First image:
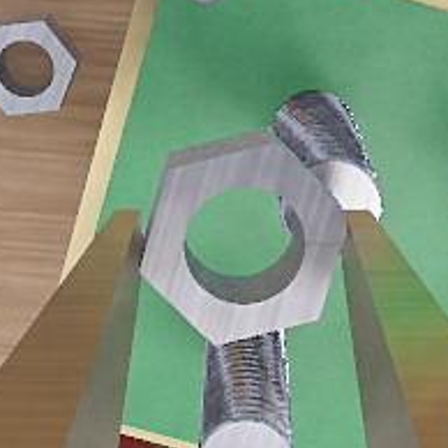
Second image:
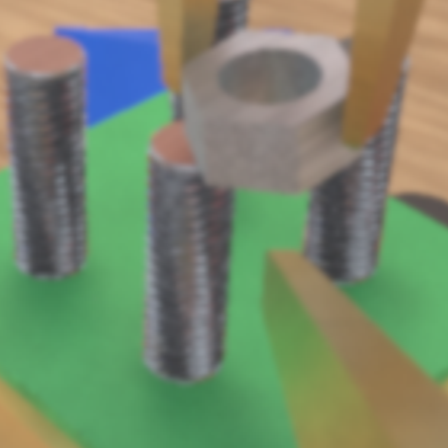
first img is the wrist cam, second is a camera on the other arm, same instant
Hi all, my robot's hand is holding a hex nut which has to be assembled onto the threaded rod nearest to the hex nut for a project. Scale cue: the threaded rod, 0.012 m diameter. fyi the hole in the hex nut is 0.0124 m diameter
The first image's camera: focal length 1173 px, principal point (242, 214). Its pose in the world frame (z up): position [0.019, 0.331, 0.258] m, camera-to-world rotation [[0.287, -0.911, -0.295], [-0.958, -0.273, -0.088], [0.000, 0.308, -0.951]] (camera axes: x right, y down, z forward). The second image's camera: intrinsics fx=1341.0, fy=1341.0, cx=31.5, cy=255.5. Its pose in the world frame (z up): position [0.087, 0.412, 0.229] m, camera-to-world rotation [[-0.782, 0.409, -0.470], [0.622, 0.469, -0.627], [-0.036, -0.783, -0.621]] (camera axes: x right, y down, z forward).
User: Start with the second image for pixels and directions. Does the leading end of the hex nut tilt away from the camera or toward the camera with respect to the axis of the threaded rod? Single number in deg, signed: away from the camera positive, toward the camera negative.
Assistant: 2.4
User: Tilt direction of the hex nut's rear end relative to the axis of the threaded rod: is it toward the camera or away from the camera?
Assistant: Toward
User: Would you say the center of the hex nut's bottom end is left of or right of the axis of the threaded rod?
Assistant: Right
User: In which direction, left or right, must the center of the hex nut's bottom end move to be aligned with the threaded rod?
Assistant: Left
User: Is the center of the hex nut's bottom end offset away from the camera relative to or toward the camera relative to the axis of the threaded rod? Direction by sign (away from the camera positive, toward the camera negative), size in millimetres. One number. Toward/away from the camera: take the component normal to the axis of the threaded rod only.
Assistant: -4.0
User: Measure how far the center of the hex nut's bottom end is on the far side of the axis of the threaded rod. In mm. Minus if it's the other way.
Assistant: -4.0
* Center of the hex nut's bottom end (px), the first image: (238, 222)
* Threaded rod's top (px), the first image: (331, 208)
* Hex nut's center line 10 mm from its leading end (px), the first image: (244, 245)
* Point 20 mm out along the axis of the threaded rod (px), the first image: (346, 271)
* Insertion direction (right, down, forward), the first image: [0.00, -0.31, 0.95]
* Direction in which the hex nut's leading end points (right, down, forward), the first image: [-0.07, -0.23, 0.97]
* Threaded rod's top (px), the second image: (193, 142)
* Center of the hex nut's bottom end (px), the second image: (271, 145)
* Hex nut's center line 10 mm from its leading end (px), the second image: (269, 76)
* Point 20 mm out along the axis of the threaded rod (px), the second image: (200, 2)
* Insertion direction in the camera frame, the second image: [0.04, 0.78, 0.62]
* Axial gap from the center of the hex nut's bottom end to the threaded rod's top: 2.9 mm
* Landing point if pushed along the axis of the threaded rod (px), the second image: (269, 164)
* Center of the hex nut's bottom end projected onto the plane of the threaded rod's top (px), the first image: (238, 214)
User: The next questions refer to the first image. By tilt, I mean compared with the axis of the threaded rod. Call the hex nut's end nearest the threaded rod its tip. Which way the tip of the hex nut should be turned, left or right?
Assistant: It should be turned to the right.
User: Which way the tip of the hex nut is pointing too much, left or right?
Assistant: It points too much to the left.
